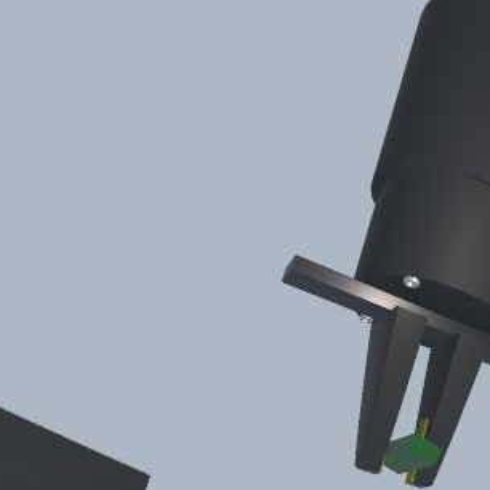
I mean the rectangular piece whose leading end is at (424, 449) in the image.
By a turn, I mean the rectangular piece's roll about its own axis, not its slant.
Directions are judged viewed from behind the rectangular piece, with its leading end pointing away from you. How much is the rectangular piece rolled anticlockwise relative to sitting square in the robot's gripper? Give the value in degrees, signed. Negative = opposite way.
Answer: +15.0
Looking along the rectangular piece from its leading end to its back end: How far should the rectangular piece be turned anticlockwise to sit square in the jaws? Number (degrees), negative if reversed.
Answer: +15.0
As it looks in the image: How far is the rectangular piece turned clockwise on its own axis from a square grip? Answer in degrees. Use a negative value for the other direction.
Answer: +15.0
